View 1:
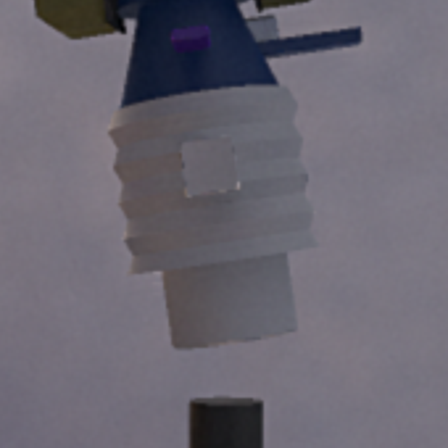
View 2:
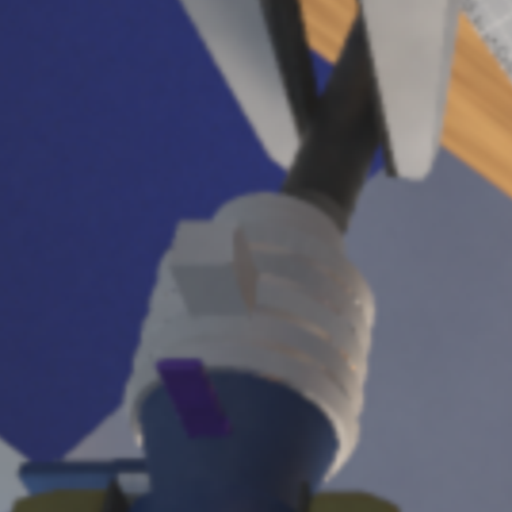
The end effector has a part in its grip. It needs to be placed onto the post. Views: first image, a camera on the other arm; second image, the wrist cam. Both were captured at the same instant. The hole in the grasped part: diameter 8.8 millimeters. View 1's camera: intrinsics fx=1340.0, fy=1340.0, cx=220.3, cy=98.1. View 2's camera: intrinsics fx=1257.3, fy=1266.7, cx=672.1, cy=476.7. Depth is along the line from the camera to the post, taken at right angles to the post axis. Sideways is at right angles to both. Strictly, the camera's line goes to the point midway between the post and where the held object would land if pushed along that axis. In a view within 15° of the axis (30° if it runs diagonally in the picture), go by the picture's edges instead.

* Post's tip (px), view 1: [226, 400]
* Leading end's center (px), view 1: [235, 338]
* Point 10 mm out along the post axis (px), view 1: [227, 307]
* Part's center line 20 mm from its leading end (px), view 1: [208, 154]
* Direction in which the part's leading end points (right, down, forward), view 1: [0.15, 0.98, -0.11]
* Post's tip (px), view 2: [311, 216]
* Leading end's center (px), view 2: [279, 242]
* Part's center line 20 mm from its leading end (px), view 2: [250, 387]
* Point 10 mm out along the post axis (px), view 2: [284, 282]
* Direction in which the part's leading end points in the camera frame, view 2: [-0.05, -0.80, 0.60]
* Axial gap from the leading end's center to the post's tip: 6.8 mm
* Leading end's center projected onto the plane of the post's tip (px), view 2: [297, 198]
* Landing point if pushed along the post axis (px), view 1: [234, 403]
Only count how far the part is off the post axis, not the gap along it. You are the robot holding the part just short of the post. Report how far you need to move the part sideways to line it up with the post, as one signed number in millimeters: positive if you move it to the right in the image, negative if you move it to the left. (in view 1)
-0.9 mm
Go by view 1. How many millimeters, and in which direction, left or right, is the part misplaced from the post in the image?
0.9 mm, right
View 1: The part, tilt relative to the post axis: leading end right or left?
Right
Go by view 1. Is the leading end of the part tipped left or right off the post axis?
Right
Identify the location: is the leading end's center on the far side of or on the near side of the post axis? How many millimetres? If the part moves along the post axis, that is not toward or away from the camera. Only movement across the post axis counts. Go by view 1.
2.5 mm to the near side
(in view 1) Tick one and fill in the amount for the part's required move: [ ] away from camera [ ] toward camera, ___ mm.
Away from camera, 2.5 mm
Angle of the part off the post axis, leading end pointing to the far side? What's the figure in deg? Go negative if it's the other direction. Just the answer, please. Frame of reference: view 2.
5
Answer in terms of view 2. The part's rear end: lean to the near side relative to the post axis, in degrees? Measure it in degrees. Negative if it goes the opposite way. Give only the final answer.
5
